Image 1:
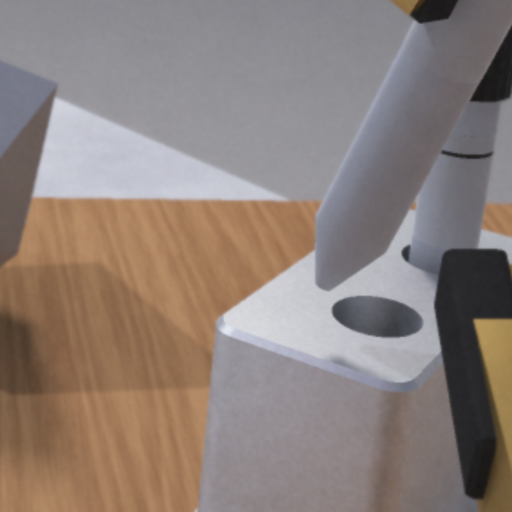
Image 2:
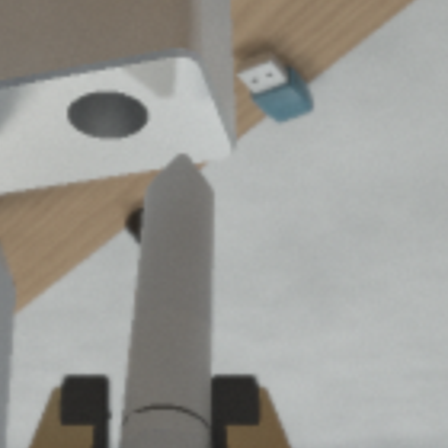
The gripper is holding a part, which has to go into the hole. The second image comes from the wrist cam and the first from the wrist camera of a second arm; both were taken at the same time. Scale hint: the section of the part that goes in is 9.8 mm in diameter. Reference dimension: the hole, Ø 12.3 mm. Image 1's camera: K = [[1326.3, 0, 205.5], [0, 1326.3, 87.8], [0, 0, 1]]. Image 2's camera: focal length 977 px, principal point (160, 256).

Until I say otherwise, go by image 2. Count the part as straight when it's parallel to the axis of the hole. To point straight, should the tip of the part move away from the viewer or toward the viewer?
toward

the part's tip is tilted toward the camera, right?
no

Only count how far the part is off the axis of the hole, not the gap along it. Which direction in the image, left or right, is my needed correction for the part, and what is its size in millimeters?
Left, 11.0 mm

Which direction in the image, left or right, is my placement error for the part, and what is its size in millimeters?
Right, 11.0 mm

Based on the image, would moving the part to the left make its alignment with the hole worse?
No

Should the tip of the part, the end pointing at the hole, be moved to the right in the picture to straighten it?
No

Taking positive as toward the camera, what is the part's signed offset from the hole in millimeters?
-0.7 mm
